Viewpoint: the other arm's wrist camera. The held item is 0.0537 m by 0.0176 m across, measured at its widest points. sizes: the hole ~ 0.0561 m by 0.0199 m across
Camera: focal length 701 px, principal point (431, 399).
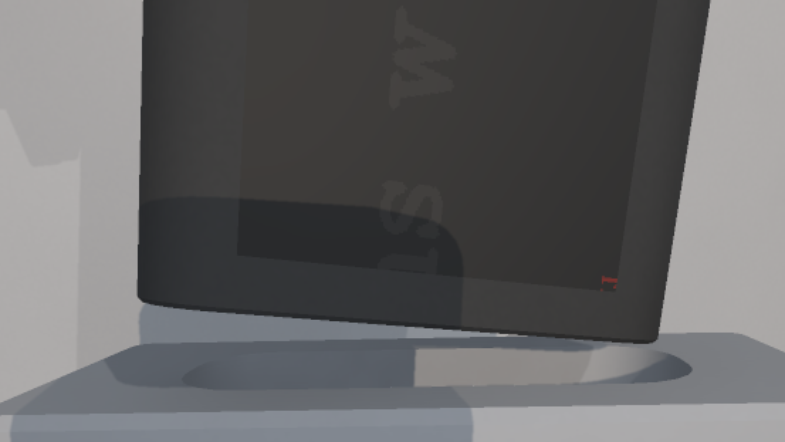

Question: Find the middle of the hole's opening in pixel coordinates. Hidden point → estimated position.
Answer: (434, 365)

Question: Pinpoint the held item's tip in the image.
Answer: (413, 320)

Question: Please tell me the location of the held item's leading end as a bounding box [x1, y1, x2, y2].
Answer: [145, 296, 651, 343]

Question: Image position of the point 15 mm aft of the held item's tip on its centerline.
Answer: (427, 172)

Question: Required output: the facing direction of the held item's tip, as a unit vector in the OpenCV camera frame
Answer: [-0.10, 0.98, 0.18]

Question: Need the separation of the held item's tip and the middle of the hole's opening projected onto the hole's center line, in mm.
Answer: 5.9

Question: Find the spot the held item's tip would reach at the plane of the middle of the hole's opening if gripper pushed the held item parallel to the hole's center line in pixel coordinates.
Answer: (415, 375)

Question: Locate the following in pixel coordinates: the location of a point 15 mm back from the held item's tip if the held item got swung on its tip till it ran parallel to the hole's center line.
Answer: (408, 170)

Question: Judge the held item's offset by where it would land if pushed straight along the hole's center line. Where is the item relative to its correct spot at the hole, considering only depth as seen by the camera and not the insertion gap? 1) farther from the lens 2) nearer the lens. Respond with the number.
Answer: 2

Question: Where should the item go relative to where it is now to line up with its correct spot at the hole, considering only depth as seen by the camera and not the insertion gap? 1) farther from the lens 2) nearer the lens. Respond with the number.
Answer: 1

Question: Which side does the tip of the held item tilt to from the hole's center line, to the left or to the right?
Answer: left

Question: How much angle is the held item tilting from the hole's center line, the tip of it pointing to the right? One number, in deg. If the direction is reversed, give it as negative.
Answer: -7

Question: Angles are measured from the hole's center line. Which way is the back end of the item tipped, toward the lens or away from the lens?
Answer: Away from the lens

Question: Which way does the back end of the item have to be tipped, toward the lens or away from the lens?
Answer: Toward the lens

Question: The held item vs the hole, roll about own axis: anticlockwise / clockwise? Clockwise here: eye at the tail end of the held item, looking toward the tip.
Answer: anticlockwise
